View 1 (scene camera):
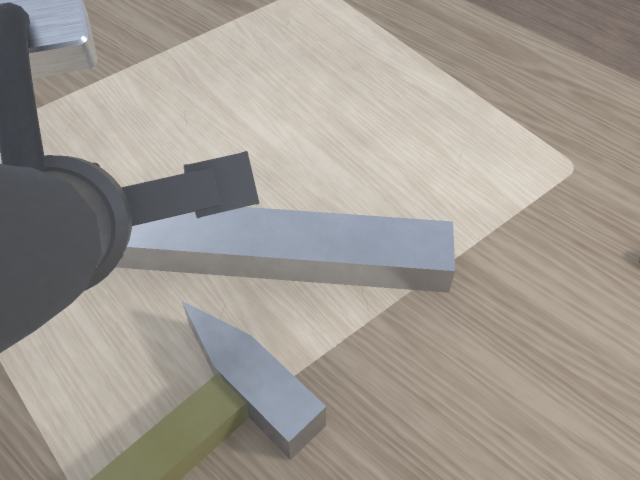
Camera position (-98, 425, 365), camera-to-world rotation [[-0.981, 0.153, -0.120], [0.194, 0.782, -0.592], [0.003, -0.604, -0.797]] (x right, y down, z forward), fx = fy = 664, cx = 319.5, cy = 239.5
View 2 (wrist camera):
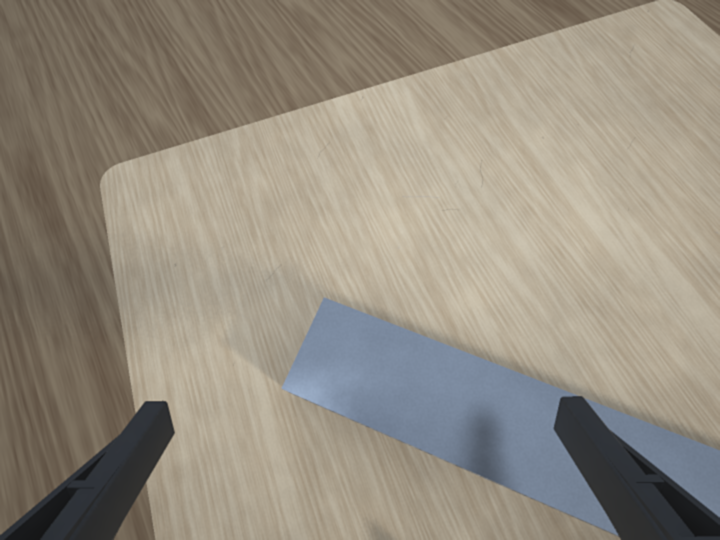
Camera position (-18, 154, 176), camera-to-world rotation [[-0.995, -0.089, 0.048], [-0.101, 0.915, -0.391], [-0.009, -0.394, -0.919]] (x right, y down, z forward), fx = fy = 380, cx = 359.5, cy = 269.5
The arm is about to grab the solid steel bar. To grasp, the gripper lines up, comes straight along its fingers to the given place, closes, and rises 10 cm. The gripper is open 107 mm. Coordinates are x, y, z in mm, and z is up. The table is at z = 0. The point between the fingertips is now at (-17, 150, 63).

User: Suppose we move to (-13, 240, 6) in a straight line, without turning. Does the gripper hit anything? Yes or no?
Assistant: Yes

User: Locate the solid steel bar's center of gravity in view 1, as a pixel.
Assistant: (260, 242)
